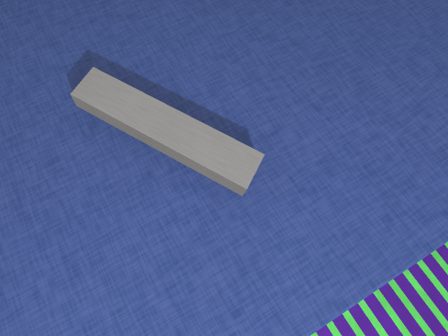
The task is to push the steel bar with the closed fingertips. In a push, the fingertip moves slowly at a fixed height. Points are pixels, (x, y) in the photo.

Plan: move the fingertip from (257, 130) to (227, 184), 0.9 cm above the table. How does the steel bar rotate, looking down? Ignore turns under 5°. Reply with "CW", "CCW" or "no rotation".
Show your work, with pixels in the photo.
In the photo, it goes mostly down.
The center of mass is at (164, 128).
The push's line passes right of the center of mass.
Pushing down, right of the center of mass, turns it clockwise.
Answer: CW
